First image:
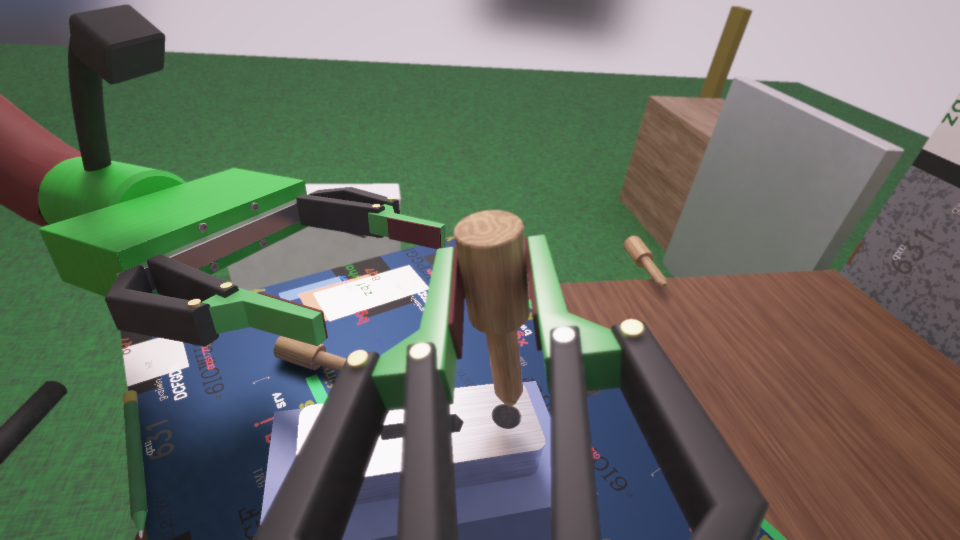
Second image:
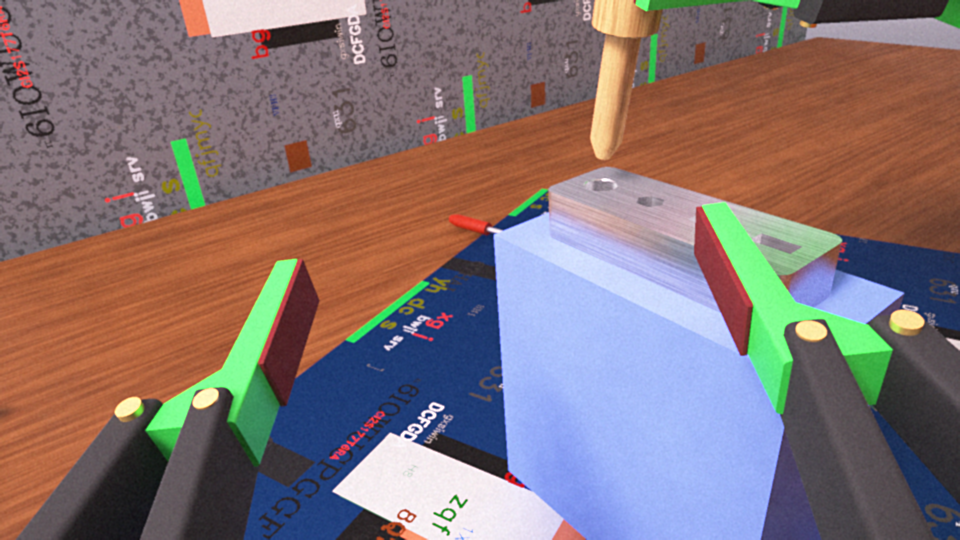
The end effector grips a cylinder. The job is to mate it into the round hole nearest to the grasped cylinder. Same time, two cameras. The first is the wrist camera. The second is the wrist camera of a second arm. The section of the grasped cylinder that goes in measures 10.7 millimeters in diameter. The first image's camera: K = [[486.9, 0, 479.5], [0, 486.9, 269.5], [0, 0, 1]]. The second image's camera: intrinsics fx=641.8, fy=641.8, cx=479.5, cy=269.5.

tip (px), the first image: (510, 400)
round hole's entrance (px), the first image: (506, 416)
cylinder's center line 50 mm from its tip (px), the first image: (497, 300)
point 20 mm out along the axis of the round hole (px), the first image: (513, 382)
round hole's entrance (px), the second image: (600, 184)
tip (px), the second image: (603, 155)
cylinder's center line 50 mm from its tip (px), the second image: (628, 7)
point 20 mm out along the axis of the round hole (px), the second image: (601, 129)
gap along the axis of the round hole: 10.5 mm
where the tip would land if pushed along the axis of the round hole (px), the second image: (602, 184)
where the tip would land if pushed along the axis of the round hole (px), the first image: (506, 417)
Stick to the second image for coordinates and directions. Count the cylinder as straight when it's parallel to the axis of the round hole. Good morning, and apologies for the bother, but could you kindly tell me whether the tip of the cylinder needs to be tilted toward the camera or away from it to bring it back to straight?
Toward
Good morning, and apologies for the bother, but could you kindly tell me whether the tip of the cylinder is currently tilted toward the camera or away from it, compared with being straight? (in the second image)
Away
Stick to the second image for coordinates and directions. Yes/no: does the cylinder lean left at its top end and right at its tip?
no
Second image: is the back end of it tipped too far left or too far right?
right
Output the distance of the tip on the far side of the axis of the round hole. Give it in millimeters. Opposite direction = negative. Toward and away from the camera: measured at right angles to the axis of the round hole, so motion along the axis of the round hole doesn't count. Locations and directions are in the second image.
0.5
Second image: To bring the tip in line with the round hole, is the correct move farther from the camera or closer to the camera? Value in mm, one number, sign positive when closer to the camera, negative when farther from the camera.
0.5
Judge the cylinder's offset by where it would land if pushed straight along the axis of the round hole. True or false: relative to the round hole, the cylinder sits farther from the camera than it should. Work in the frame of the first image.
False
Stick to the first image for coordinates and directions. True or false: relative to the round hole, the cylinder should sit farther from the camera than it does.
True
